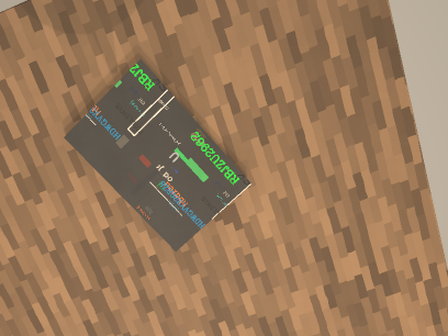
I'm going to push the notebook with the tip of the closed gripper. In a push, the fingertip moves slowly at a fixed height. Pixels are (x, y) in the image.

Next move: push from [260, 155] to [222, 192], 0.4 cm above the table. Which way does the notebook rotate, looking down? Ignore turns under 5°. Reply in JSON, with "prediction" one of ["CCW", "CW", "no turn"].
{"prediction": "CW"}
